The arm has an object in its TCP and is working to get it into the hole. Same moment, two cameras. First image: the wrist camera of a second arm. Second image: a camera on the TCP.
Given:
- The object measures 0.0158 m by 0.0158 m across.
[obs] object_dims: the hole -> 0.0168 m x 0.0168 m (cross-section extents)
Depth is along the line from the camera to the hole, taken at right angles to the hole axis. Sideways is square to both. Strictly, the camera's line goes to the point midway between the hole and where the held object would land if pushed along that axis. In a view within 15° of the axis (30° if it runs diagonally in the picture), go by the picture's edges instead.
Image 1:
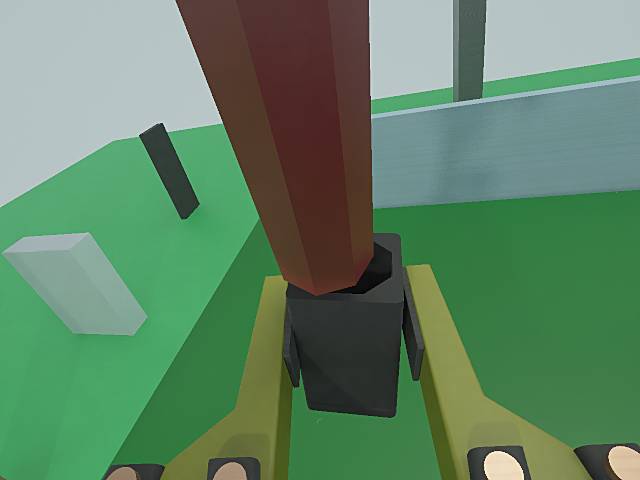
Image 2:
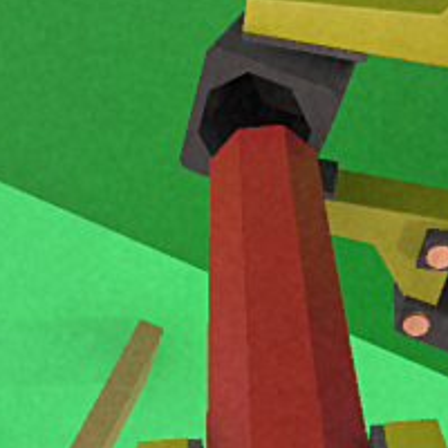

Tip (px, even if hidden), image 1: [325, 256]
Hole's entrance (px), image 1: [347, 262]
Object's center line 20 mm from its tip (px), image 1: [307, 169]
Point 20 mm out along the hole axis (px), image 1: [342, 165]
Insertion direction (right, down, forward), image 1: [0.09, 0.81, 0.58]
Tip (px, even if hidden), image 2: [263, 172]
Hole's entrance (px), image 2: [253, 131]
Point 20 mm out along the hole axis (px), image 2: [218, 187]
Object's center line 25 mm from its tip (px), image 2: [271, 269]
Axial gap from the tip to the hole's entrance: 4.5 mm
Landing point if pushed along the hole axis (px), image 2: [270, 160]
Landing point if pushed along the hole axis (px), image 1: [327, 275]
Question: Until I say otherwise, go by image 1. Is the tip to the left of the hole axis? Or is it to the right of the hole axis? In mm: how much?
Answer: 4.0 mm left
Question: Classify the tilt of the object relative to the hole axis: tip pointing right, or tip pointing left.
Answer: Right
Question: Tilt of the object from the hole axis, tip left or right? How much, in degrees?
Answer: 3° right
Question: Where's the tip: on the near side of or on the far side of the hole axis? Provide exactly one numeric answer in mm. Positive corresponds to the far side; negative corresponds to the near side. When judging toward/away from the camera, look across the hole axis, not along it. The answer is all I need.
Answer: -3.3
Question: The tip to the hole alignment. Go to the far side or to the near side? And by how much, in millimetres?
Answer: 3.3 mm to the far side
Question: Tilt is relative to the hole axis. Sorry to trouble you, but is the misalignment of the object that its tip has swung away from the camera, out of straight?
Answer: Yes
